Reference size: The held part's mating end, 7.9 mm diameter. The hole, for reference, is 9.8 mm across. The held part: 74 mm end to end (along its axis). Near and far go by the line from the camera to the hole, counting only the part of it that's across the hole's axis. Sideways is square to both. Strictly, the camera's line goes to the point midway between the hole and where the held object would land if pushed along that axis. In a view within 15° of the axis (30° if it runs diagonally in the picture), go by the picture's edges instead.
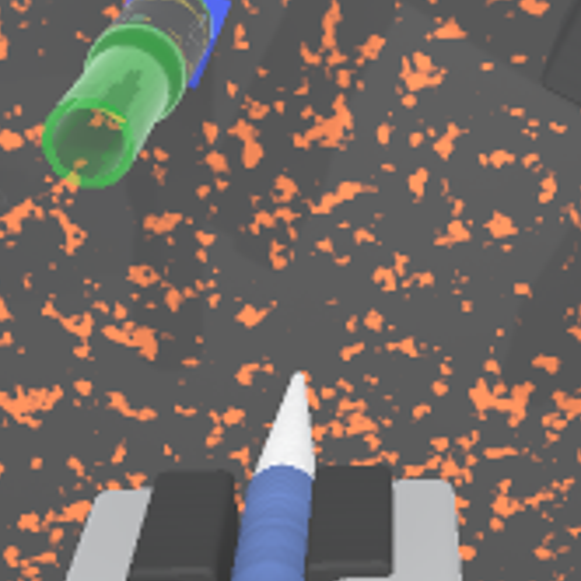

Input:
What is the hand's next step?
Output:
Move the held part 36.8 mm to the left and 14.2 mm nearer to the camera. Then push it straight in.
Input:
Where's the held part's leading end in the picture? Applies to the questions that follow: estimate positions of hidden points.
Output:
(298, 378)
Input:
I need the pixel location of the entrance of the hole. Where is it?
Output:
(88, 143)
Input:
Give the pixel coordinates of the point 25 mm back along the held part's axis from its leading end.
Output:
(288, 458)
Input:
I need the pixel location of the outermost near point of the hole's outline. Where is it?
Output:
(99, 110)
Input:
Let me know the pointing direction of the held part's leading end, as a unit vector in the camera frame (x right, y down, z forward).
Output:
[-0.04, -0.41, 0.91]
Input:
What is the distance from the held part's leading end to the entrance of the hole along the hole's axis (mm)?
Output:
20.3
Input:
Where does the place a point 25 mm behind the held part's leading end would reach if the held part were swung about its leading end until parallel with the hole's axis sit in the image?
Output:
(287, 457)
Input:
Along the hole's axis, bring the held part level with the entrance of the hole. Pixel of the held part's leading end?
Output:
(305, 325)
